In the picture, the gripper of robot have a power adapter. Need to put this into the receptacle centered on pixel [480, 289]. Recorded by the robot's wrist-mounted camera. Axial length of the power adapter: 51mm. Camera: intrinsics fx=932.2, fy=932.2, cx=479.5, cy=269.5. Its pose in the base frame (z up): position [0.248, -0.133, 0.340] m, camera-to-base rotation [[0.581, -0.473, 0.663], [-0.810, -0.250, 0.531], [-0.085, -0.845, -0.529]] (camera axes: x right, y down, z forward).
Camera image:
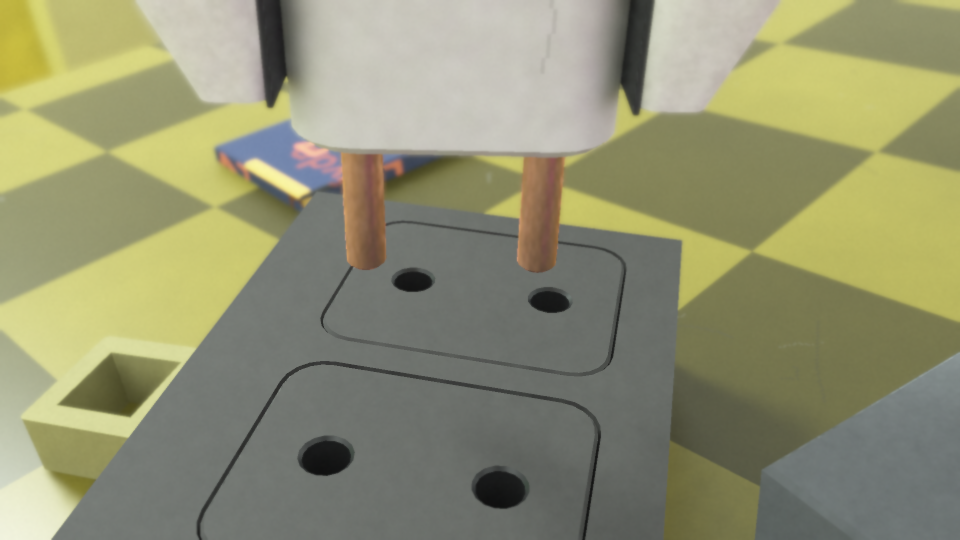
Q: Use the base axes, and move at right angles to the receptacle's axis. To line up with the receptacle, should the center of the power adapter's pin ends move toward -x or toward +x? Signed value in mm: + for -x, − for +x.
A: -16

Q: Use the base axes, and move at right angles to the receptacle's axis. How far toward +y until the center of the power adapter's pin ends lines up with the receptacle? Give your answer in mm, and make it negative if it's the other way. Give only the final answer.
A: 7

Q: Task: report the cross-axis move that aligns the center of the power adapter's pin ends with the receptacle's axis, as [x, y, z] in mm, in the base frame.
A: [15.6, 6.5, 0.0]

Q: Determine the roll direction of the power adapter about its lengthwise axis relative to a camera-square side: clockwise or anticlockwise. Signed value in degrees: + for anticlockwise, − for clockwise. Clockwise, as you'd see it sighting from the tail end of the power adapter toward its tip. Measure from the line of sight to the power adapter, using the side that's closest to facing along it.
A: 0.0

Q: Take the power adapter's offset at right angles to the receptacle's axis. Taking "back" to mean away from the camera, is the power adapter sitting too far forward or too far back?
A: too far forward

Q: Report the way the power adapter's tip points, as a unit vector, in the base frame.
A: [-0.05, 0.11, -0.99]

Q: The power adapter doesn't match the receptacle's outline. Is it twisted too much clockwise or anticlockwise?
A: anticlockwise

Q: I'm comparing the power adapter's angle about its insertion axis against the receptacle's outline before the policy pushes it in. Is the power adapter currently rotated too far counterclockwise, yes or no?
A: Yes.

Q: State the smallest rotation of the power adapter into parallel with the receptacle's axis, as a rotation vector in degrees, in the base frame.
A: [0, 0, 0]
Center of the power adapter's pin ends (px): (451, 263)
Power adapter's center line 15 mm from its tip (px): (453, 141)
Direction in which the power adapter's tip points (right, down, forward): [-0.03, 0.83, 0.55]
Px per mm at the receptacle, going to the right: 7.4
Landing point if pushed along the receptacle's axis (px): (450, 366)
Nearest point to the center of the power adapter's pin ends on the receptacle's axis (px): (484, 193)
